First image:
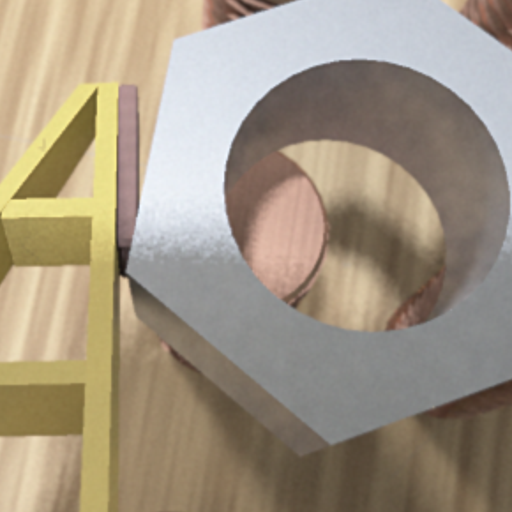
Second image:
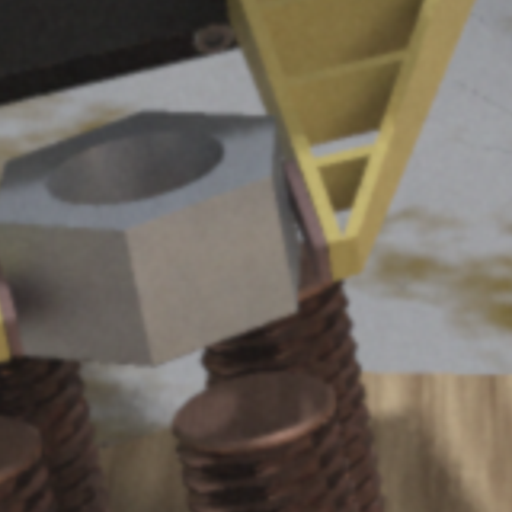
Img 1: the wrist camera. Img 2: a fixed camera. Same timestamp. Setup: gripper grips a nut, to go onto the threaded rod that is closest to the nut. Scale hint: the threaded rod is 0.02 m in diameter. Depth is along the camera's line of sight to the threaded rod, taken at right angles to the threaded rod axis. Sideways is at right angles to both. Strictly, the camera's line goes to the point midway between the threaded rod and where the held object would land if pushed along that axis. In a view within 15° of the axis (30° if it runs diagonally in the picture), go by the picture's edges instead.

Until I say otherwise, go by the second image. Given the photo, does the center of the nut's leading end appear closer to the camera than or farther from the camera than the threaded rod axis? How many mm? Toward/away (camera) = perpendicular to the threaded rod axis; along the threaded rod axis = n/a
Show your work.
The second image: leading end at (162, 302), threaded rod at (252, 406)
The first image: leading end at (330, 249), threaded rod at (237, 224)
Let g be the gap along the axis, d the offset away from the second image's camera, and s the offset to the right in the second image
s ≈ -7.8 mm
In the second image it looks 13.8 mm out along the axis: 0.91 g + 0.41 d = 13.8
In the first image it looks -0.3 mm out along the axis: 0.29 g - 0.94 d - 0.16 s = -0.3
Solving: g = 12.7 mm, d = 5.6 mm
Answer: 5.6 mm farther
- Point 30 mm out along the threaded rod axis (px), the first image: (262, 112)
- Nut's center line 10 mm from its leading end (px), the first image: (349, 217)
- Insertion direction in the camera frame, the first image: [0.00, 0.27, 0.96]
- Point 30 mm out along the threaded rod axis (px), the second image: (205, 168)
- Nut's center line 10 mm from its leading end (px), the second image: (146, 224)
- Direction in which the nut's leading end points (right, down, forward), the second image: [0.22, 0.88, 0.43]
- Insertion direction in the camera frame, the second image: [0.22, 0.88, 0.43]
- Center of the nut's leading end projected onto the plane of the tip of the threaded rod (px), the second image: (182, 400)
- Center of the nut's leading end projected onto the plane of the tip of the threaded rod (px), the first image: (310, 280)
